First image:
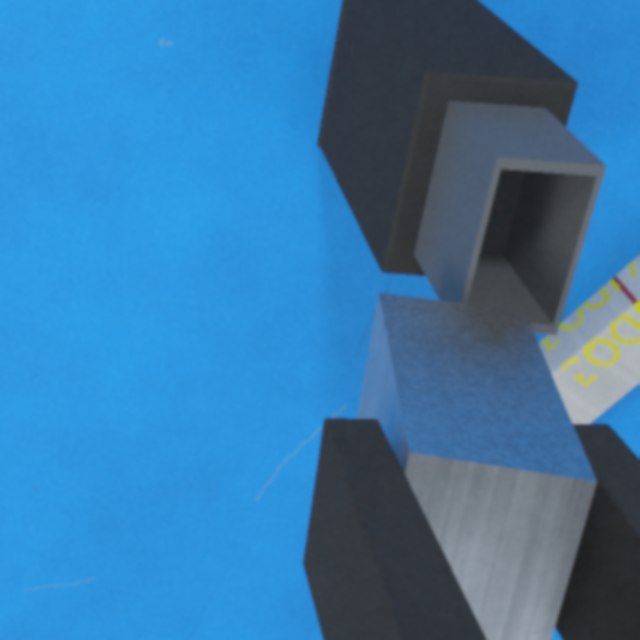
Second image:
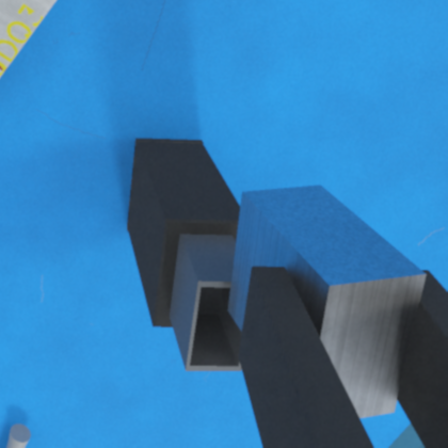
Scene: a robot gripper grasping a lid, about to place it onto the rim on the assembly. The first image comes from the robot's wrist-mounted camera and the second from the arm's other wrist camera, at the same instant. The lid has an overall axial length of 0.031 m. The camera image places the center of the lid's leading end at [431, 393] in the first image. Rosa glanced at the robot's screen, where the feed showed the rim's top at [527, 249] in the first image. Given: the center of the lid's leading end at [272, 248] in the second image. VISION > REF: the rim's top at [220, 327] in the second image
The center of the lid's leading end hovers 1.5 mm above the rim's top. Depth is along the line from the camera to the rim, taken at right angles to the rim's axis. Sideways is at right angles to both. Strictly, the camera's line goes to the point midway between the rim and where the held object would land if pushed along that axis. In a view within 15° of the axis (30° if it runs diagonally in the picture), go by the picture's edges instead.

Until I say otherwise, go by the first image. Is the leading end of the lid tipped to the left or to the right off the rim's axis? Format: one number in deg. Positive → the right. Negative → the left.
7
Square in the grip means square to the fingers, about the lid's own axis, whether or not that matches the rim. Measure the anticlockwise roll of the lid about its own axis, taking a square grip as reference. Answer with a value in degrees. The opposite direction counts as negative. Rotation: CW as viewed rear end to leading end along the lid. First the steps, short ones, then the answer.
Across its leading end, its midline runs from [362, 383] to [502, 404]
Square in the fingers, that would run from [362, 383] to [502, 404]
So it's rolled about 0°
Answer: 0
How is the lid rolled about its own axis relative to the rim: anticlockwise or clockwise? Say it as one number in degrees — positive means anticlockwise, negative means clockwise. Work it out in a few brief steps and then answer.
Across its leading end, its midline runs from [362, 383] to [502, 404]
Matched to the rim, that would run from [362, 381] to [501, 406]
So it's rolled about 2° anticlockwise
Answer: 2
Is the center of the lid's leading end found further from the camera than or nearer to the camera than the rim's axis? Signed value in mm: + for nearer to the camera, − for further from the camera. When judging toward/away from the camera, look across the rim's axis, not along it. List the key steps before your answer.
The first image: leading end at [431, 393], rim at [527, 249]
The second image: leading end at [272, 248], rim at [220, 327]
Let g be the gap along the axis, d the offset away from the first image's camera, and s the offset to the right in the first image
s ≈ -20.0 mm
In the first image it looks 9.4 mm out along the axis: 0.6 g + 0.8 d + 0.09 s = 9.4
In the second image it looks -11.2 mm out along the axis: 0.68 g - 0.71 d + 0.15 s = -11.2
Solving: g = 1.4 mm, d = 12.9 mm
Answer: -12.9
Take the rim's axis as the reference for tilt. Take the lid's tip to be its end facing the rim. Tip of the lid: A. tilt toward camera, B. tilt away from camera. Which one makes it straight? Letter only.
A
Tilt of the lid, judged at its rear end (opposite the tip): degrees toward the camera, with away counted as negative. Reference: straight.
5°
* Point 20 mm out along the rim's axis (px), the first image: [599, 342]
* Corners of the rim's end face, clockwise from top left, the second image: [198, 281], [256, 282], [241, 371], [185, 371]
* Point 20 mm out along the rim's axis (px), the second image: [248, 398]
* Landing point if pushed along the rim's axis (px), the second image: [270, 244]
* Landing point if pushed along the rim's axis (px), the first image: [428, 386]
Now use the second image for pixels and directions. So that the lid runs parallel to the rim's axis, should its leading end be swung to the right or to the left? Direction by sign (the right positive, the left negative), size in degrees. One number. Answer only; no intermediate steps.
8
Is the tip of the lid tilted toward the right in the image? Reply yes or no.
no
